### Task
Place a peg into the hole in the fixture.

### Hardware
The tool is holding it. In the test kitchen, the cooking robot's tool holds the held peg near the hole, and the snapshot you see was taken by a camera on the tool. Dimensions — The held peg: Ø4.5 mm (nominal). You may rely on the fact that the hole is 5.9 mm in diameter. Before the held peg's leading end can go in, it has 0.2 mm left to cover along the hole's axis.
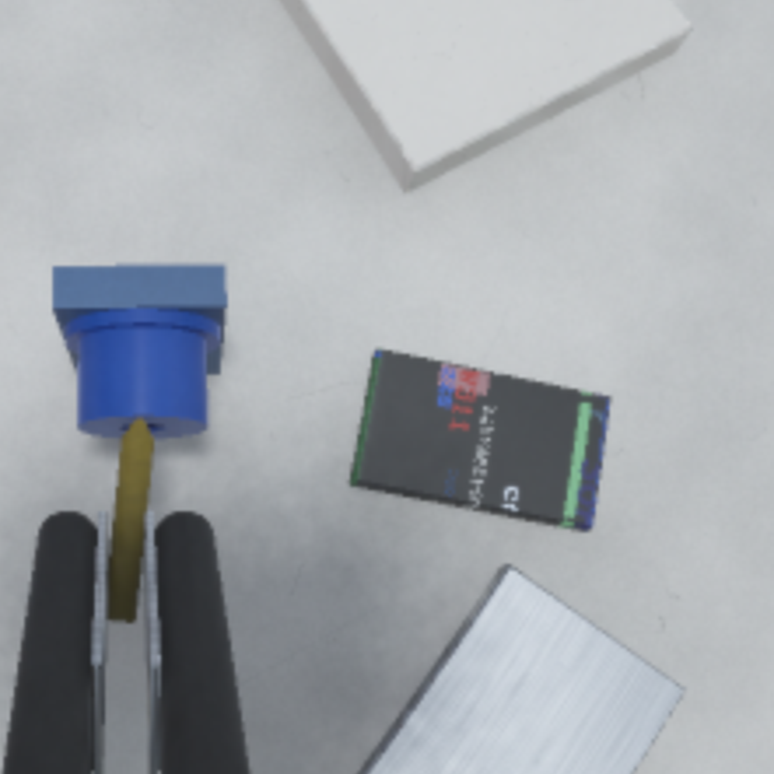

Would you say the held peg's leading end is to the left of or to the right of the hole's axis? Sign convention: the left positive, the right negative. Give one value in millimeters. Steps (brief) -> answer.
Tip at [140, 418], hole at [142, 428]
Gap along the axis ≈ 0.2 mm
Pushed straight in, it lands at [140, 417]
Its miss has a component of 2.5 px to the left
Scale that way ≈ 7.24 px/mm
Offset = 2.5 / 7.24 = 0.3 mm
So: 0.3

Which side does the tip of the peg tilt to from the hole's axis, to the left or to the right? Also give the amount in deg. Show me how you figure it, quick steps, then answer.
Tip at [140, 418]
20 mm back along its center line: [124, 566]
If it were straight, that would be at [140, 567]
The difference has a component of 15.6 px to the left
At about 7.5 px/mm, that's 15.6 / 7.5 = 2.1 mm
Its rear end leans asin(2.1 / 20) = 6° that way, so its tip points to the right
So: right, 6 deg

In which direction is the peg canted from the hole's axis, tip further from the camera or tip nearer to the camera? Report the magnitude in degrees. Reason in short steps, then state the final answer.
If it were straight, the peg would be seen about 79° from end-on
It's seen about 88° from end-on
Its rear end leans 88 - 79 = 9° further from the camera, so its tip points nearer to the camera
So: nearer, 9 deg

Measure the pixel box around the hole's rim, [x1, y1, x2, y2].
[121, 424, 163, 431]

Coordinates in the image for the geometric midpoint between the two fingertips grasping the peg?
[126, 561]

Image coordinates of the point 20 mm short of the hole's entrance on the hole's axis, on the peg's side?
[142, 569]

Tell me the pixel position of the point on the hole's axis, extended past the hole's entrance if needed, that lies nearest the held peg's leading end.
[142, 429]
